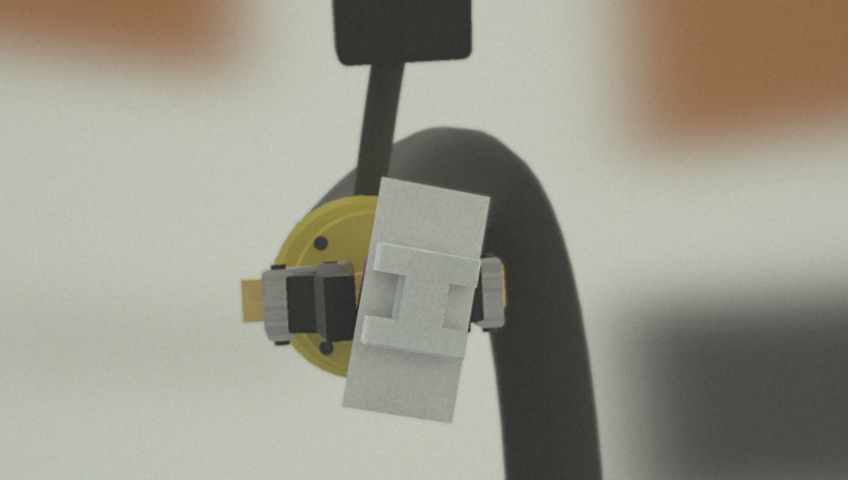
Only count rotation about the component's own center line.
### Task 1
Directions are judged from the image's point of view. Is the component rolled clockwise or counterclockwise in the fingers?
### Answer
Clockwise
